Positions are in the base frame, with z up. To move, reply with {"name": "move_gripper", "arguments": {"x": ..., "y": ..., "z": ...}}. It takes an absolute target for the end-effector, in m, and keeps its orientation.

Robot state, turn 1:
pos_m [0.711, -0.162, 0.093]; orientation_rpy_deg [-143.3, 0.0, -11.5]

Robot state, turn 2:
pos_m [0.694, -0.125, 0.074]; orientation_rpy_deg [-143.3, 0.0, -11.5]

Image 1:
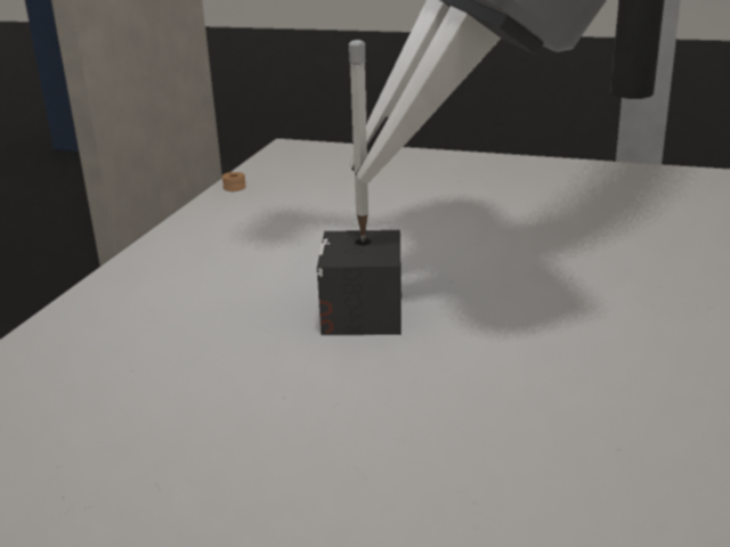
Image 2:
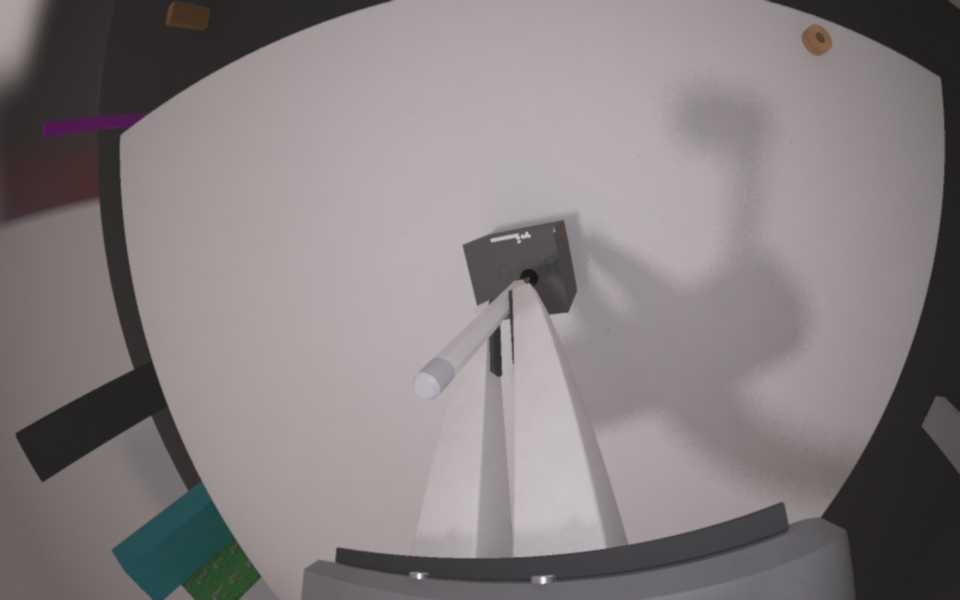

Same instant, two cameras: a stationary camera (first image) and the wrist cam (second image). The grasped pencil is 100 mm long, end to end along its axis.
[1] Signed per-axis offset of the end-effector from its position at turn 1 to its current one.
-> [-0.017, 0.037, -0.019]
